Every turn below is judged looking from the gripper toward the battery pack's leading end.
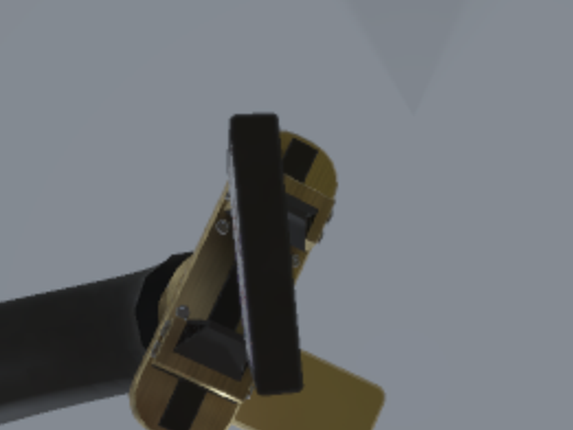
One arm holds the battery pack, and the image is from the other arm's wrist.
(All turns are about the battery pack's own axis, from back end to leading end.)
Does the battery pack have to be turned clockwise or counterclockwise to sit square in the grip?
counterclockwise
